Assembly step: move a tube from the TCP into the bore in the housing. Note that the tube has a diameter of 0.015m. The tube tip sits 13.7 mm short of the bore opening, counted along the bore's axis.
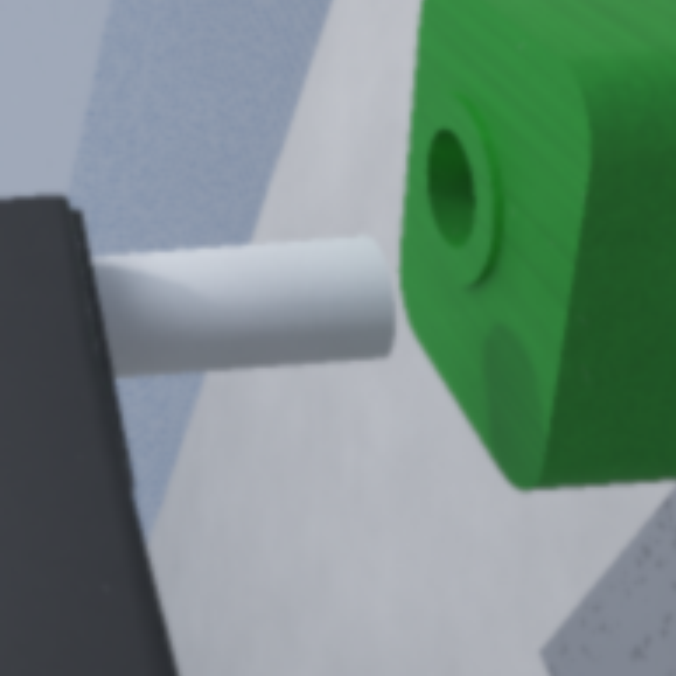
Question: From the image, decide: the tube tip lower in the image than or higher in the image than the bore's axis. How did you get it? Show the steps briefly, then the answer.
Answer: Tip at (374, 297), bore at (449, 188)
Gap along the axis ≈ 13.7 mm
Pushed straight in, it lands at (486, 288)
Its miss has a component of 103.2 px down in the image
Scale that way ≈ 7.99 px/mm
Offset = 103.2 / 7.99 = 12.9 mm
So: Lower
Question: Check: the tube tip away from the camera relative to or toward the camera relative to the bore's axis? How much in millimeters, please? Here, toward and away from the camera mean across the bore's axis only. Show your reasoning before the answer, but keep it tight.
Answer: Tip at (374, 297), bore at (449, 188)
Gap along the axis ≈ 13.7 mm
Pushed straight in, it lands at (486, 288)
Its miss has a component of 22.6 px toward the camera
Scale that way ≈ 3.17 px/mm
Offset = 22.6 / 3.17 = 7.1 mm
So: Toward, 7.1 mm
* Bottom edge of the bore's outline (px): (457, 248)
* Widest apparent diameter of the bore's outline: 120 px
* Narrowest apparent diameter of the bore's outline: 47 px
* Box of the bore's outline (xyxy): [426, 128, 475, 248]
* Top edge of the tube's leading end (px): (366, 236)
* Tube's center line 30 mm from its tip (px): (130, 315)
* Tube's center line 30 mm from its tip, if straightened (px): (130, 315)
